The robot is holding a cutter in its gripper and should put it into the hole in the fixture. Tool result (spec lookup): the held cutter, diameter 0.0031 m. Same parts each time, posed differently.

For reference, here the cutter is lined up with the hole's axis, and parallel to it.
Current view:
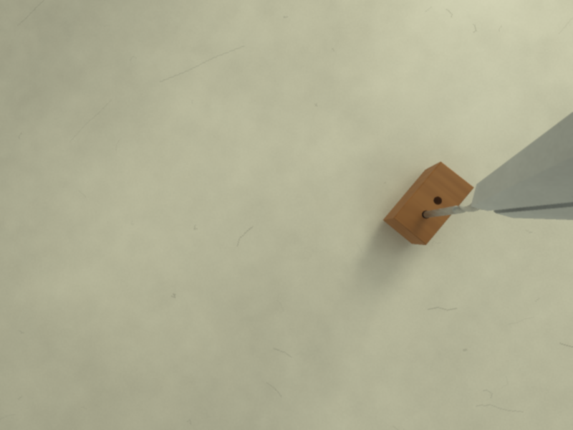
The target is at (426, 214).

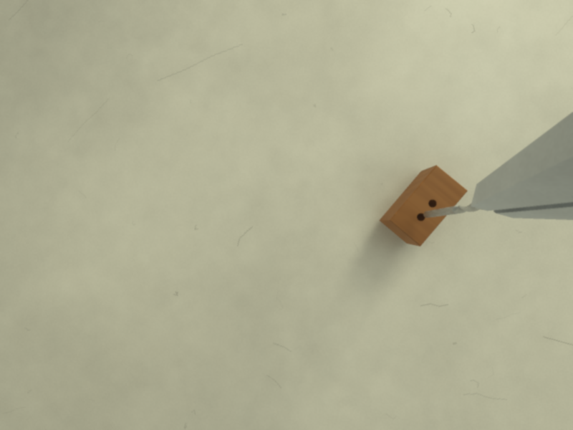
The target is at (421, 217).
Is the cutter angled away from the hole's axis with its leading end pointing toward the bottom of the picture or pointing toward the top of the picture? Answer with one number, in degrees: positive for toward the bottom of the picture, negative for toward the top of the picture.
2.9
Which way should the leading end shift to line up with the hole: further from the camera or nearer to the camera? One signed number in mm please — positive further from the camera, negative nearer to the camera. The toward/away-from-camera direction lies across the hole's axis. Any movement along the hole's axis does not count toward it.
-0.4
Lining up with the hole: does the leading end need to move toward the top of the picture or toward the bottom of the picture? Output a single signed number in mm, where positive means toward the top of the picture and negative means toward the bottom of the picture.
-1.1

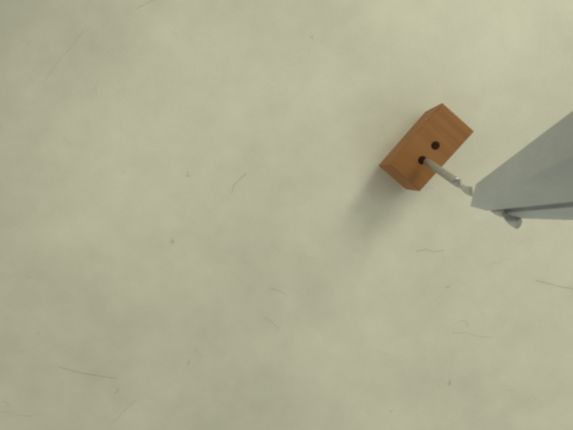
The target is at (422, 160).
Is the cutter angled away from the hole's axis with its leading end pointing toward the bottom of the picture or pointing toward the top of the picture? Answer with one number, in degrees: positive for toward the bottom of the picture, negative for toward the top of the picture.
-19.0
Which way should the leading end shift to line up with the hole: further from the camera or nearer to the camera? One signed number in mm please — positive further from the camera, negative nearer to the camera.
-0.7
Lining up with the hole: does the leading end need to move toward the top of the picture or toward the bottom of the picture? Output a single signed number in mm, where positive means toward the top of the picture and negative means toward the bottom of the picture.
0.8

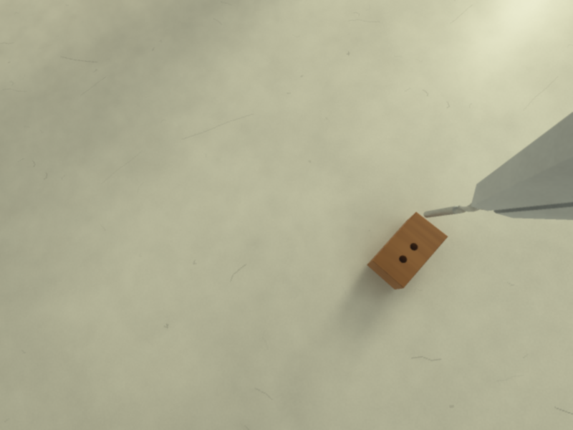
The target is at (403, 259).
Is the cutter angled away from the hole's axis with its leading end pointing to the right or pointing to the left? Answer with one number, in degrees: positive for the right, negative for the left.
-3.0
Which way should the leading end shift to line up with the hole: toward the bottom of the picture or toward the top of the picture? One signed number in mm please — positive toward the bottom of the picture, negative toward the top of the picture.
18.7
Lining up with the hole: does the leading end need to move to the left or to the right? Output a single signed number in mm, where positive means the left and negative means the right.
8.5
